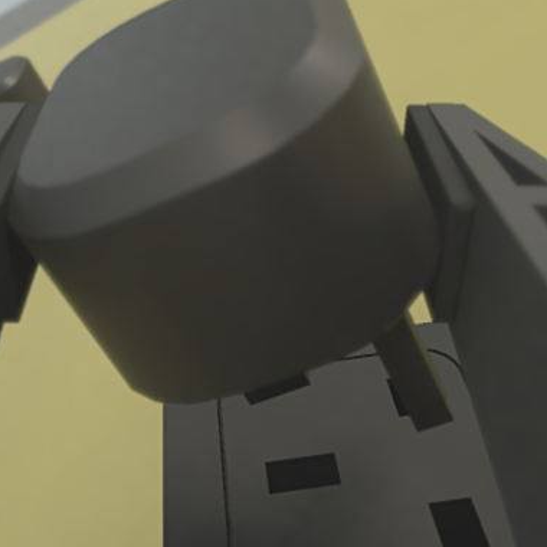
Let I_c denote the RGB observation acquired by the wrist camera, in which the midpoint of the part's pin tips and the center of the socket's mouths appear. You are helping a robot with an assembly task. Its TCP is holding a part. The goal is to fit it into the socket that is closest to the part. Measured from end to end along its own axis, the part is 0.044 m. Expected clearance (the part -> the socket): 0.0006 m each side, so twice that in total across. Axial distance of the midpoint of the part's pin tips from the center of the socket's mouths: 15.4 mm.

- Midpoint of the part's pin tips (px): x=337, y=366
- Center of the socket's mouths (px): x=359, y=464
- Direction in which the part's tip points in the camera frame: [0.43, 0.77, 0.47]
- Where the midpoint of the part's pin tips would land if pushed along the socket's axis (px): x=344, y=454
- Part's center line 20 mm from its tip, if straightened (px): x=326, y=229
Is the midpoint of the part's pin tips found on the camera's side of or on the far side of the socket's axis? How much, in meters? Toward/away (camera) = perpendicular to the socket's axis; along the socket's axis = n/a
0.0018 m to the far side
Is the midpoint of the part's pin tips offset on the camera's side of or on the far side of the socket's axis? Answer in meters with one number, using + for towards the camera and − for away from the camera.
-0.0018
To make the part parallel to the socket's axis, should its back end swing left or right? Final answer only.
Right
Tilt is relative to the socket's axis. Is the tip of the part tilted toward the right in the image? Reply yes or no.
yes
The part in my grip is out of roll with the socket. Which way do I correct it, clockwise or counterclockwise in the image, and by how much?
Counterclockwise, by 4°.
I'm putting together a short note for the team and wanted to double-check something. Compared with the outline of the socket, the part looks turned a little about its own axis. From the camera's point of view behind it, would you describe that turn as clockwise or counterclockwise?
Clockwise
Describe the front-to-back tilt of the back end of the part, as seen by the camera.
Leaning toward the camera
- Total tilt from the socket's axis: 18°
